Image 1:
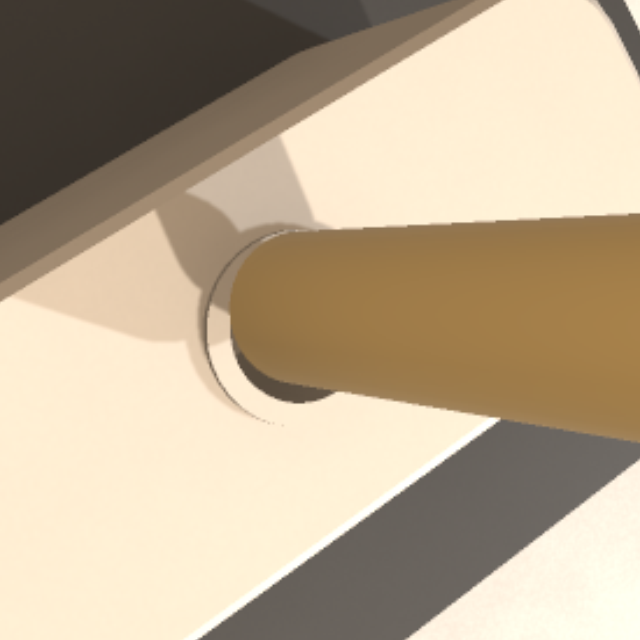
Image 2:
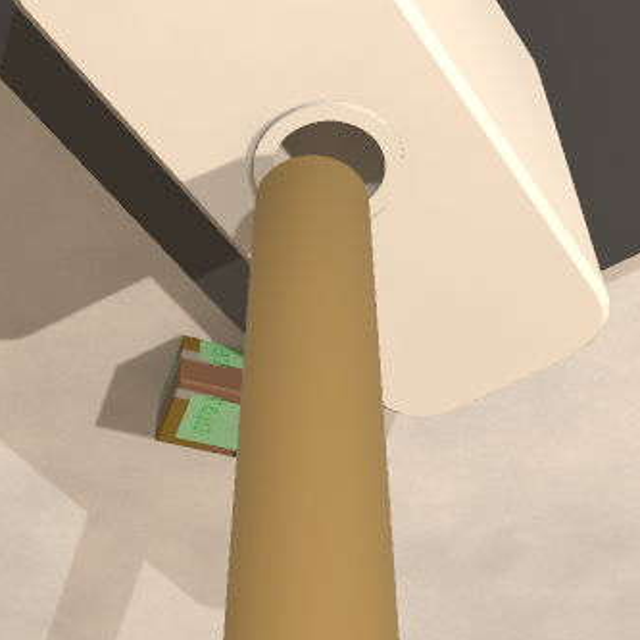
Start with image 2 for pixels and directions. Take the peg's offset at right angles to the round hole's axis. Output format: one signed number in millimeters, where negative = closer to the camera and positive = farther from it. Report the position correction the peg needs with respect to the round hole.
-2
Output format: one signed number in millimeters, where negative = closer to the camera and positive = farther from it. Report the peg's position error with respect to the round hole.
2
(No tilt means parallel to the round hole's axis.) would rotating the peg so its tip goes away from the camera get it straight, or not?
no
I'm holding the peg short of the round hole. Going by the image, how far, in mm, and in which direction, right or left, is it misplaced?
2 mm, left
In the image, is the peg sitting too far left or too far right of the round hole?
Left
